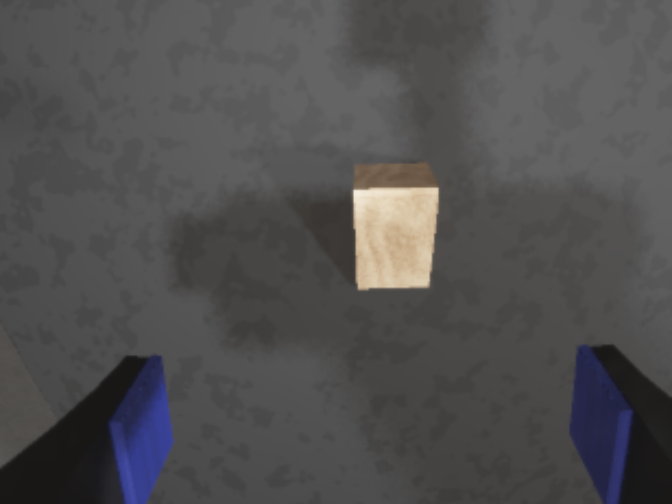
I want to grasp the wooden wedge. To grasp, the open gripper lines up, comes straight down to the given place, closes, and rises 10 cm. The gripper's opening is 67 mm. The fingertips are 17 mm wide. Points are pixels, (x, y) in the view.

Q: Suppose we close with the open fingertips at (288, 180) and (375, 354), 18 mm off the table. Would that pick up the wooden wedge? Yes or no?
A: No
